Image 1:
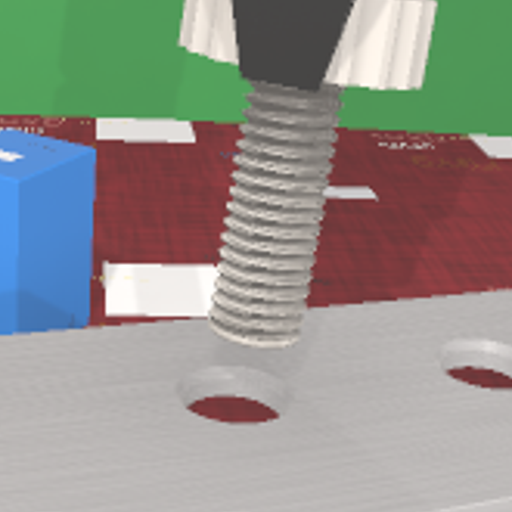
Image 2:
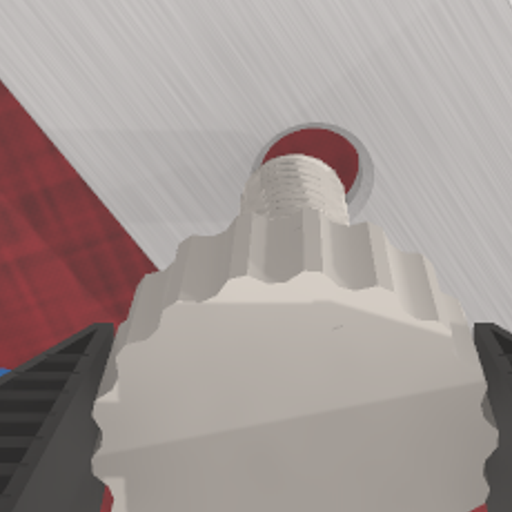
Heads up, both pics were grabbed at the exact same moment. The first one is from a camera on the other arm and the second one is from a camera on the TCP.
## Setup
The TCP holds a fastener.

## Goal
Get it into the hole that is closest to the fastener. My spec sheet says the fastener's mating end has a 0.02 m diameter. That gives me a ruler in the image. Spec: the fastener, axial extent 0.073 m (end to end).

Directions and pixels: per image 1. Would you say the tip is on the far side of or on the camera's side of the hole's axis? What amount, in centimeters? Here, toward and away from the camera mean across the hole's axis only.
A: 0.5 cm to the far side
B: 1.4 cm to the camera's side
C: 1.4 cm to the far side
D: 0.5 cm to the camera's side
A
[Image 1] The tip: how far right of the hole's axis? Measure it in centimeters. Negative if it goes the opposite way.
+0.2
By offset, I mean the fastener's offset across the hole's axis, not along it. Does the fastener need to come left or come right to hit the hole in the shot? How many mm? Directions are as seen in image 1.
Left, 2 mm
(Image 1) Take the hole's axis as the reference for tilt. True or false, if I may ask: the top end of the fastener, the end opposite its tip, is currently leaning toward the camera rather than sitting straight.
False
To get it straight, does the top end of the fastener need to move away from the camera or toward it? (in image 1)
Toward
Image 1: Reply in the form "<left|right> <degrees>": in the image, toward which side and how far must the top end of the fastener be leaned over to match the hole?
left 4.5
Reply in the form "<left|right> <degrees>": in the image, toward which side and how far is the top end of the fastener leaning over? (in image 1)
right 4.5
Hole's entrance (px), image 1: (234, 393)
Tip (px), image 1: (252, 332)
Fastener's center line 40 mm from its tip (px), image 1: (286, 143)
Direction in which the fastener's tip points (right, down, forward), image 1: [-0.14, 0.94, 0.30]
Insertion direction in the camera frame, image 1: [-0.05, 0.92, 0.40]
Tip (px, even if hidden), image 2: (293, 201)
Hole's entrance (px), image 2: (312, 180)
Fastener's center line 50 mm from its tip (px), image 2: (293, 347)
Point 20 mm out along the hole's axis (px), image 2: (327, 229)
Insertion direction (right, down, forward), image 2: [-0.12, -0.39, 0.91]
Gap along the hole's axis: 1.2 cm
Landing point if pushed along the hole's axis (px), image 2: (286, 173)
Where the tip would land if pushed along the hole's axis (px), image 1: (247, 383)
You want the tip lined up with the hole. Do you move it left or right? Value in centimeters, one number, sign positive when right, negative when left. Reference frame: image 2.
+0.5
